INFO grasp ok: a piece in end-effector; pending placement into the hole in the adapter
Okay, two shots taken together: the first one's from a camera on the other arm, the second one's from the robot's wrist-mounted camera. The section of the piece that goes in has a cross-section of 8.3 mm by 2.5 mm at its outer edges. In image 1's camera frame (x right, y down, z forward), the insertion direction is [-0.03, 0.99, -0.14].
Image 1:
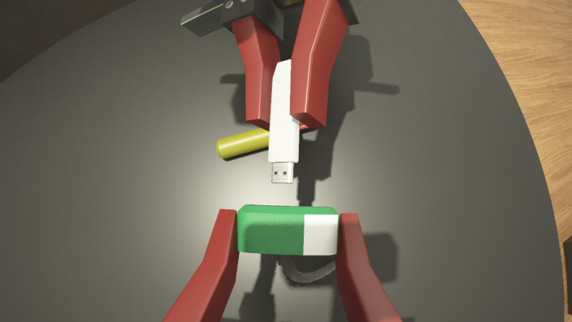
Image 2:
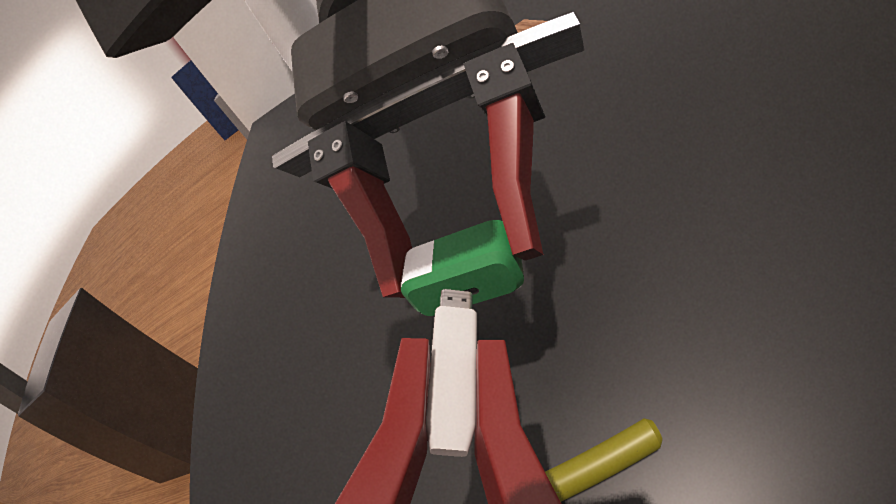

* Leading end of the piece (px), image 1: (282, 183)
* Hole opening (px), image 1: (287, 206)
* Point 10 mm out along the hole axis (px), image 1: (288, 179)
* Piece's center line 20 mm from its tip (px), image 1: (284, 125)
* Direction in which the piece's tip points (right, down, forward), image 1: [-0.04, 0.99, -0.12]
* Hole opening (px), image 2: (465, 293)
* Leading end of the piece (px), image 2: (456, 293)
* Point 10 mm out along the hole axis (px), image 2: (464, 320)
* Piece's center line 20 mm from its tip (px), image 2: (453, 356)
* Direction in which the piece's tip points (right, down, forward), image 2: [0.05, -0.67, 0.74]
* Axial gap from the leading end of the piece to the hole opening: 0.008 m
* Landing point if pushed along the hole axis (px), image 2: (457, 271)
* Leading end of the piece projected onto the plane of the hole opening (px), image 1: (281, 206)
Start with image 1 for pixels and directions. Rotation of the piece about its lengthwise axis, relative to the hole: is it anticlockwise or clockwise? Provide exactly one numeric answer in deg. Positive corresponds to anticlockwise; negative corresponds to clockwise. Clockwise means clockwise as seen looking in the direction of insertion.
-33
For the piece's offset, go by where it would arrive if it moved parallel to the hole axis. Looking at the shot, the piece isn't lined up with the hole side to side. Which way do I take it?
Right
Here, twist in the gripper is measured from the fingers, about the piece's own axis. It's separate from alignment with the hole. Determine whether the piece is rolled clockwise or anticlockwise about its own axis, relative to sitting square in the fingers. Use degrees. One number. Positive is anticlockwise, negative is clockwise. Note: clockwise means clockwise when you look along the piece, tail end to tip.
-6
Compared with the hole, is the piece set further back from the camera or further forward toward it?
Further forward
